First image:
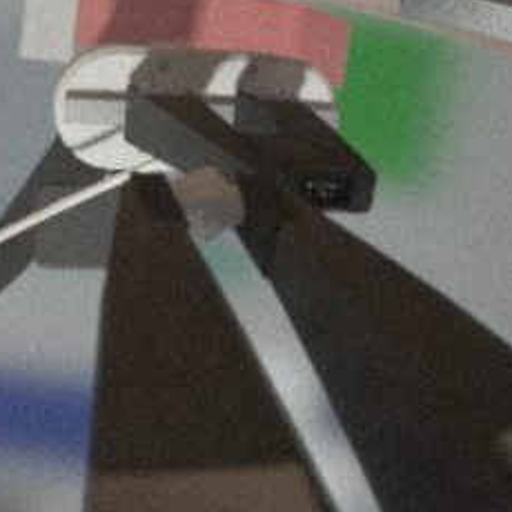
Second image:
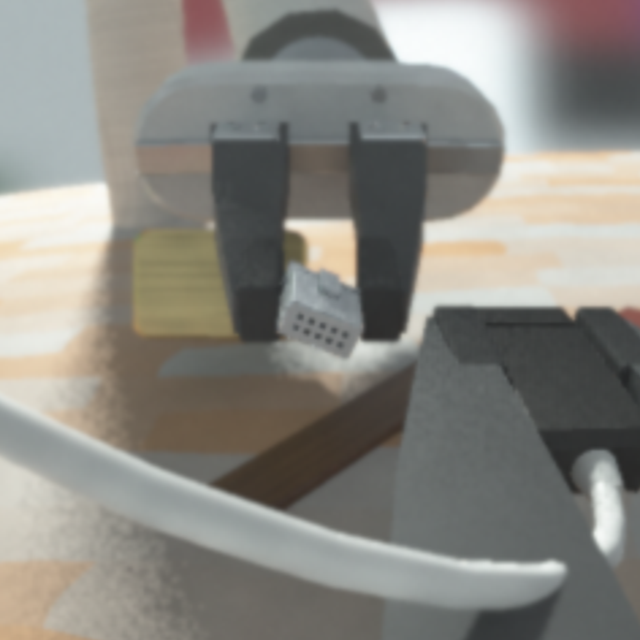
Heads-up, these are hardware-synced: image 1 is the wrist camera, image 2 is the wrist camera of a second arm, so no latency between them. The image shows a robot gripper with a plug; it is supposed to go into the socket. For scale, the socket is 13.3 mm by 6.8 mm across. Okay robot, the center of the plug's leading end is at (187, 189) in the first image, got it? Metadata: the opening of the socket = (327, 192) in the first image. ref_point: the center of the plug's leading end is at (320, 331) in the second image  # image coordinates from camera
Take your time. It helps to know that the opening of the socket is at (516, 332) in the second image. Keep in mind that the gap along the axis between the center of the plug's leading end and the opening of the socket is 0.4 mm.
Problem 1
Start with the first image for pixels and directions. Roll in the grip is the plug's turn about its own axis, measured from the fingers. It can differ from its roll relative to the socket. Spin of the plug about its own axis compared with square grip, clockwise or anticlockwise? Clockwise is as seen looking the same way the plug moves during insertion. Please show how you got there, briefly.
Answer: Across its leading end, its midline runs from (159, 200) to (216, 178)
Square in the fingers, that would run from (157, 188) to (217, 189)
So it's rolled about 23° anticlockwise
Final answer: anticlockwise

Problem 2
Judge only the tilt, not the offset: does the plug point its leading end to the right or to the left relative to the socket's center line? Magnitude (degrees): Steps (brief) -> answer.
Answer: Leading end at (187, 189)
10 mm back along its center line: (199, 206)
If it were straight, that would be at (199, 203)
The difference has a component of 0.1 px to the left
At about 4.95 px/mm, that's 0.1 / 4.95 = 0.0 mm
Its back end leans asin(0.0 / 10) = 0° that way
Final answer: 0°

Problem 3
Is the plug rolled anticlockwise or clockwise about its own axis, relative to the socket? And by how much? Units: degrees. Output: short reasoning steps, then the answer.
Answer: Across its leading end, its midline runs from (159, 200) to (216, 178)
Matched to the socket, that would run from (157, 188) to (217, 189)
So it's rolled about 23° anticlockwise
Final answer: anticlockwise, 23°

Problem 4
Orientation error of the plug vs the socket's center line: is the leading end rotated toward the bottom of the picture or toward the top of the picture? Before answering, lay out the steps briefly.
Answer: Leading end at (187, 189)
10 mm back along its center line: (199, 206)
If it were straight, that would be at (199, 203)
The difference has a component of 2.4 px toward the bottom of the picture
At about 4.94 px/mm, that's 2.4 / 4.94 = 0.5 mm
Its back end leans asin(0.5 / 10) = 3° that way, so its leading end points toward the top of the picture
Final answer: up

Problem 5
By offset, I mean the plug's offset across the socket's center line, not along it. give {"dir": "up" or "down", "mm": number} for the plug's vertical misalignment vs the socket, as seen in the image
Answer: {"dir": "up", "mm": 0.9}

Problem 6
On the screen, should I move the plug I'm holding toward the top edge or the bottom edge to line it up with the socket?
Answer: bottom
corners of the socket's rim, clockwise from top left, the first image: (302, 176), (355, 178), (350, 207), (298, 206)
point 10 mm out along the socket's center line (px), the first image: (347, 206)
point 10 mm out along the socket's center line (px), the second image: (503, 310)
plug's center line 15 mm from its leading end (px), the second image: (320, 295)
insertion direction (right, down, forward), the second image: [0.00, 0.41, -0.91]
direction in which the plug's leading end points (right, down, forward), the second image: [0.00, 0.45, -0.89]
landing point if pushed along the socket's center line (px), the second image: (320, 332)
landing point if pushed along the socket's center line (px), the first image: (187, 188)
